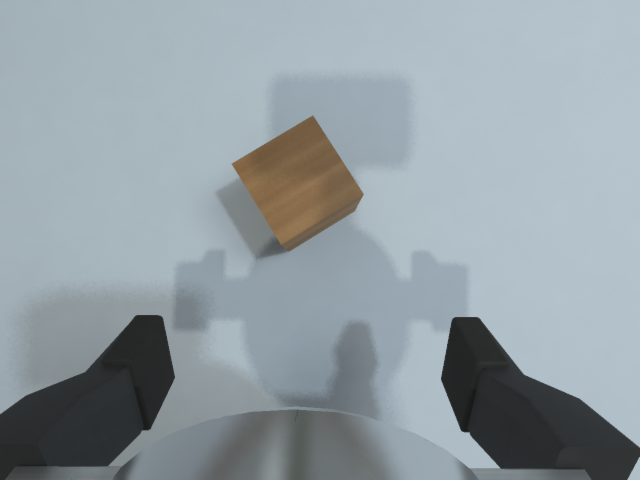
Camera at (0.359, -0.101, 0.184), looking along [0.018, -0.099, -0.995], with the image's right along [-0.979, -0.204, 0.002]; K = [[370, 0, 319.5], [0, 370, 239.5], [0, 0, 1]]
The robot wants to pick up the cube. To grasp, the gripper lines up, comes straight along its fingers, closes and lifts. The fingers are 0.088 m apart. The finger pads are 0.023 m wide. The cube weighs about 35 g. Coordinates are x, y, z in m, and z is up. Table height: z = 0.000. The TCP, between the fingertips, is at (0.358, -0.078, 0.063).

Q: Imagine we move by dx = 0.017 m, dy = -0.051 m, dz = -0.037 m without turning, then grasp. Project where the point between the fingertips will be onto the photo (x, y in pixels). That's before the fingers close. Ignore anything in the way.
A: (296, 206)

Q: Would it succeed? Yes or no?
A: Yes

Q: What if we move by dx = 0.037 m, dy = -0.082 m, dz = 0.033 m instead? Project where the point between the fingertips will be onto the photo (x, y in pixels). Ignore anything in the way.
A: (228, 20)

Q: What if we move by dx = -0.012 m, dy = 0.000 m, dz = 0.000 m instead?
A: (343, 356)

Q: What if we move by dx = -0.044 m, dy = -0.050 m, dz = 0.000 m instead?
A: (468, 225)

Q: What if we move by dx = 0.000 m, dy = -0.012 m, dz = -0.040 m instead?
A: (316, 303)

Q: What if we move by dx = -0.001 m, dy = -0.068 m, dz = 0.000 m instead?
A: (352, 147)

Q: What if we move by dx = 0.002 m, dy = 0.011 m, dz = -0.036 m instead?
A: (299, 358)

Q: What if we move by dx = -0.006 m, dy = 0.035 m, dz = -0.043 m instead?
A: (307, 414)
